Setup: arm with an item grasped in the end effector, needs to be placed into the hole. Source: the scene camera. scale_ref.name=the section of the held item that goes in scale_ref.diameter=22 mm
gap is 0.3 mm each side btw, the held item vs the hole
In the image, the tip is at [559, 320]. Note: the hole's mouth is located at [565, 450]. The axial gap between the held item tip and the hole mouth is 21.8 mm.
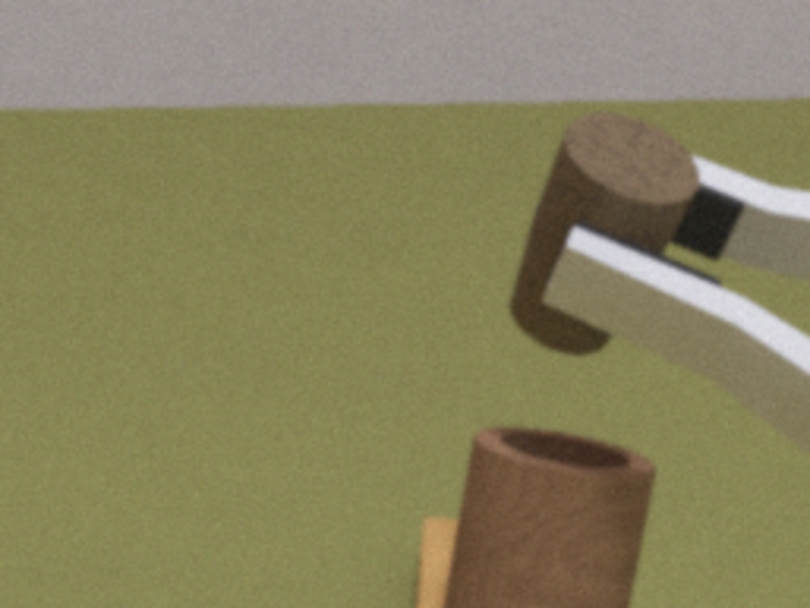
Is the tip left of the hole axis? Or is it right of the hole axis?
left

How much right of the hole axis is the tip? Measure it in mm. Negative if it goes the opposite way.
-5

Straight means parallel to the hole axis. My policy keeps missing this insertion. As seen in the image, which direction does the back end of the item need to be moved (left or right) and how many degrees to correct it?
Left, 11.2 degrees

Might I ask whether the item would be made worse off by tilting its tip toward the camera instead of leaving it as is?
No

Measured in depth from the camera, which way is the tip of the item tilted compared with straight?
Away from the camera

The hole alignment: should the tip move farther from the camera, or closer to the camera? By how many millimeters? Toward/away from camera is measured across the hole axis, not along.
Hard to tell from this view: somewhere between 9 mm closer and 3 mm farther. I'd look again from closer, or from another side.

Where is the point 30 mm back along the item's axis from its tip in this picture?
[621, 181]

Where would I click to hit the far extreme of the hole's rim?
[567, 437]

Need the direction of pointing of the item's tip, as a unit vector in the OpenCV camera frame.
[-0.30, 0.71, 0.63]

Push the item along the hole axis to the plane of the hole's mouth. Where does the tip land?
[536, 444]
